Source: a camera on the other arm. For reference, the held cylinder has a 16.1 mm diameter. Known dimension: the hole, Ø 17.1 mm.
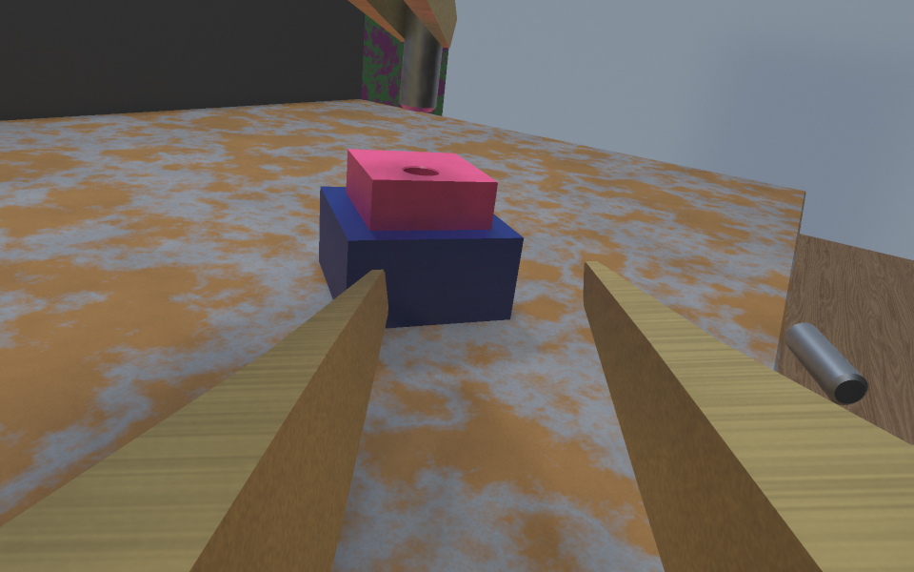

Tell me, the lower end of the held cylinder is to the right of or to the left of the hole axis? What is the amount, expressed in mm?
4.2 mm left
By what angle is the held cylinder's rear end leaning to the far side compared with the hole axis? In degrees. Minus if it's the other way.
1
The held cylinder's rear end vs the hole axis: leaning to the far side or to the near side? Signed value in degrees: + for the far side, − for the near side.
1
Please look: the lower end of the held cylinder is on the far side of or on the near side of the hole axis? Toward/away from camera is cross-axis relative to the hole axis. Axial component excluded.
Near side
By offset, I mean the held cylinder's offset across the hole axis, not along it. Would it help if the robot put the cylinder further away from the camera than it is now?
Yes
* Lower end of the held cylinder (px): (417, 109)
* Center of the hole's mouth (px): (421, 170)
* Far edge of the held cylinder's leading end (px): (417, 108)
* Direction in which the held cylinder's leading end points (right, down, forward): [-0.13, 0.91, 0.39]
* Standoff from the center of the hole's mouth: 29.3 mm
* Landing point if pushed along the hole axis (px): (411, 176)
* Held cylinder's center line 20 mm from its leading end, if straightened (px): (421, 60)
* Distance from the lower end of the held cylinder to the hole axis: 13.2 mm
